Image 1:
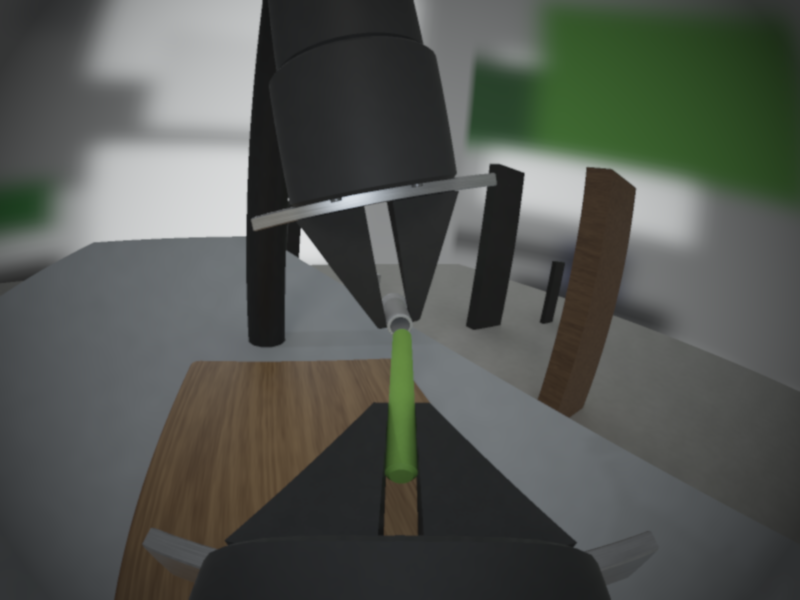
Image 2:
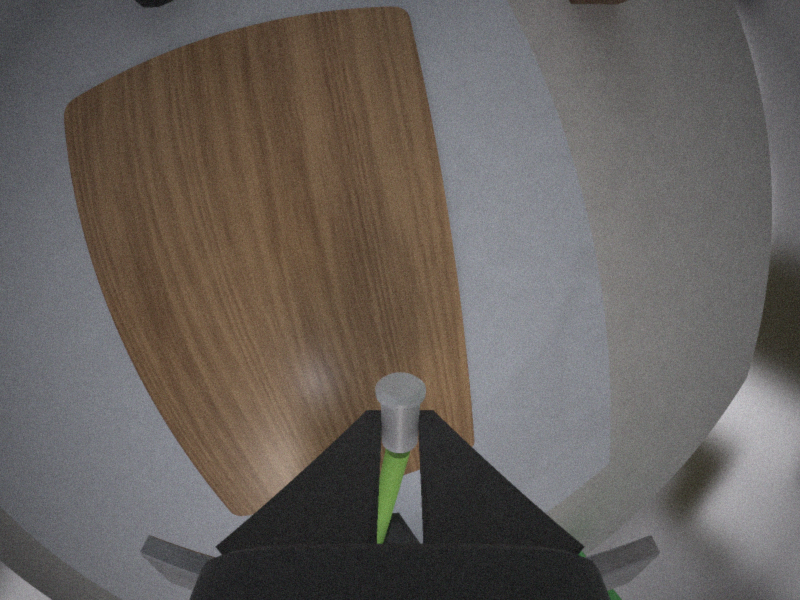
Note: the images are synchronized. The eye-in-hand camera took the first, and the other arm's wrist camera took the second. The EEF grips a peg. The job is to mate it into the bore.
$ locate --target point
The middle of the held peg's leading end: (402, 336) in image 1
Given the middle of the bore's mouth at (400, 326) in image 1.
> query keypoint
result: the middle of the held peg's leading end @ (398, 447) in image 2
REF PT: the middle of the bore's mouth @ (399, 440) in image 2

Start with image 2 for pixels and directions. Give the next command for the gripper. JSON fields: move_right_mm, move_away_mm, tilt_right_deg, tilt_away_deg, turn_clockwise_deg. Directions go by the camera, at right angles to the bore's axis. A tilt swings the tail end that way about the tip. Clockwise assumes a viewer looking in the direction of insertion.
{"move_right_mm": 0.3, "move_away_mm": -2.0, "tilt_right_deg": 8, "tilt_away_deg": 3, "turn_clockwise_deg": 0}
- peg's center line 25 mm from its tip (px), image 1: (401, 365)
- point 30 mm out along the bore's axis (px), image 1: (410, 360)
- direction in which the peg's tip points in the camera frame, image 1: [0.01, -0.38, 0.93]
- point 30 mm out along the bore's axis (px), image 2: (398, 486)
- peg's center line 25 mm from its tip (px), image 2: (388, 486)
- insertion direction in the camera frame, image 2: [0.01, -0.90, -0.43]
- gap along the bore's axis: 6 mm
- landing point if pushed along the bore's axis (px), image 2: (398, 436)
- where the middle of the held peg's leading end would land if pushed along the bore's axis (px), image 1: (400, 329)
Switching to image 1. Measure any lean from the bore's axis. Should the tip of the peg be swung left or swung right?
It should be swung left.
